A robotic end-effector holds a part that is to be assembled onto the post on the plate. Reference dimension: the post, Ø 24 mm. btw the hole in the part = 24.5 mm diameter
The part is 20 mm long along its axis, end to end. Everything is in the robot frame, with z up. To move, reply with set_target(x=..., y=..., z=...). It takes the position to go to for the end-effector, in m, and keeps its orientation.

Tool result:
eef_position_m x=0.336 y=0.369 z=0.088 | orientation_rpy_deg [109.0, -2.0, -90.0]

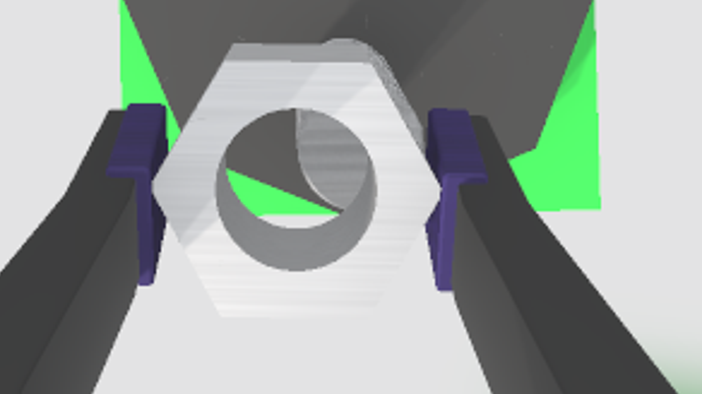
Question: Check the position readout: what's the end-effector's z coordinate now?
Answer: 0.088 m
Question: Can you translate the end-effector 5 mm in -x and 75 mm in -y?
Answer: set_target(x=0.331, y=0.294, z=0.088)
